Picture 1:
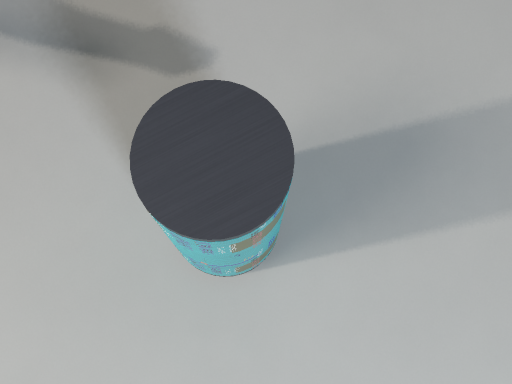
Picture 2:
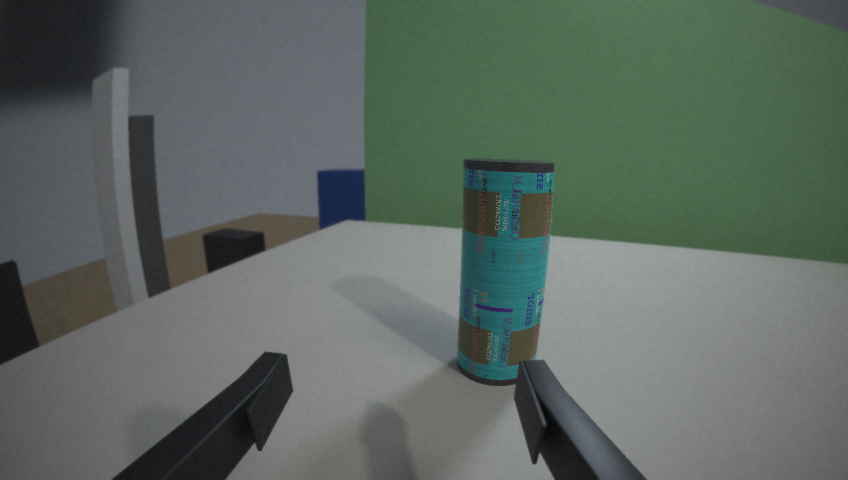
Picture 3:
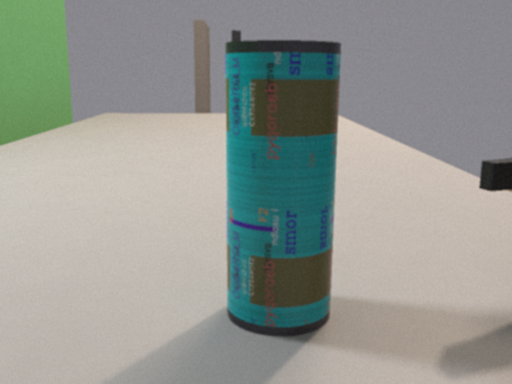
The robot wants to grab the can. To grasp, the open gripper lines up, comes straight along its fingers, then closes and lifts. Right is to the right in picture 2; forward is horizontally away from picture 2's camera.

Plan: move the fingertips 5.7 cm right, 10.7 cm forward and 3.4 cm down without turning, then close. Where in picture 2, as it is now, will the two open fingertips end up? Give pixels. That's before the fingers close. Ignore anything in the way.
[440, 325] and [559, 324]

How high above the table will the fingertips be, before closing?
3.3 cm

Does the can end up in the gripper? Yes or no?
Yes

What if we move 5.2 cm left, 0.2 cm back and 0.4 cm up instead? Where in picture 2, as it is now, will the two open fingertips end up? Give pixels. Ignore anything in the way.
[166, 351] and [357, 374]

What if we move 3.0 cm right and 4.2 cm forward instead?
[386, 322] and [560, 322]

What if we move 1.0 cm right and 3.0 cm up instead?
[309, 295] and [557, 298]

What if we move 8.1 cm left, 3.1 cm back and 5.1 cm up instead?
[36, 249] and [205, 256]

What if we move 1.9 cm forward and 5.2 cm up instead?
[291, 214] and [516, 216]

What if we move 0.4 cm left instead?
[279, 371] and [504, 380]
